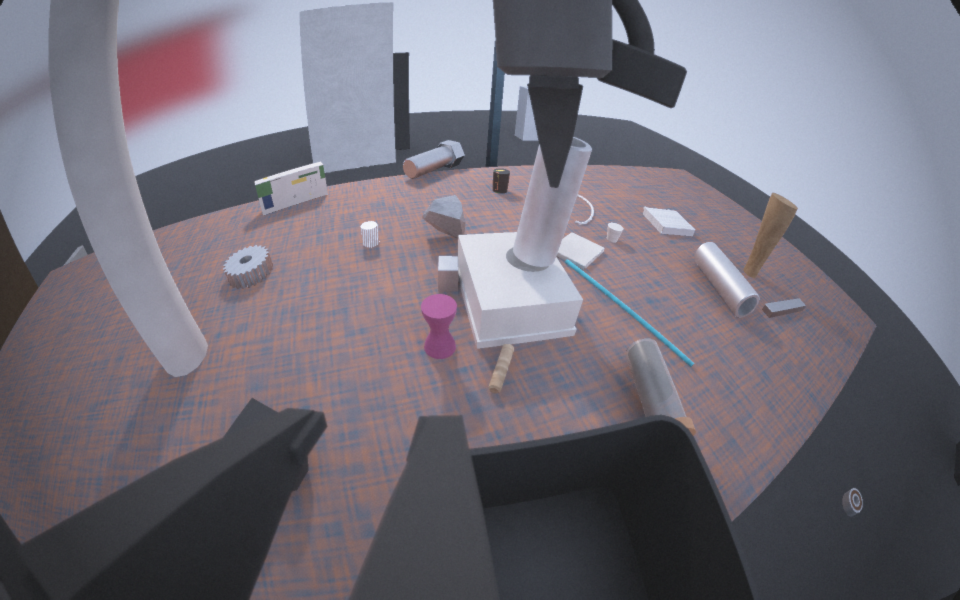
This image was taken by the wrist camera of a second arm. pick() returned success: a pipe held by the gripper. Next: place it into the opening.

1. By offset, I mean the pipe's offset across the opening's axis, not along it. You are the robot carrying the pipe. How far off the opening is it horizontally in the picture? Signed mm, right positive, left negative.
+3.7 mm
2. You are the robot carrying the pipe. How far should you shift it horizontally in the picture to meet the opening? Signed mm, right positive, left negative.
-3.7 mm
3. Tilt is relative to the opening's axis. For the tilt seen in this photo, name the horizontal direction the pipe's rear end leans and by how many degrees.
Right, 6°
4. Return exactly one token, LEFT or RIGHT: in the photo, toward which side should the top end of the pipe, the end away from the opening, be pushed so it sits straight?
LEFT
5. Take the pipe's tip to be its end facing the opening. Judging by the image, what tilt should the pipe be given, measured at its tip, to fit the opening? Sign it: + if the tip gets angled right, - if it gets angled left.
6°
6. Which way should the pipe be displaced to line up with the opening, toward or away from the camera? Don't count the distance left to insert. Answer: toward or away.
away
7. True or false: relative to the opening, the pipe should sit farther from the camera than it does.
True
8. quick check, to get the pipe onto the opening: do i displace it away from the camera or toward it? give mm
away from the camera, 6.3 mm
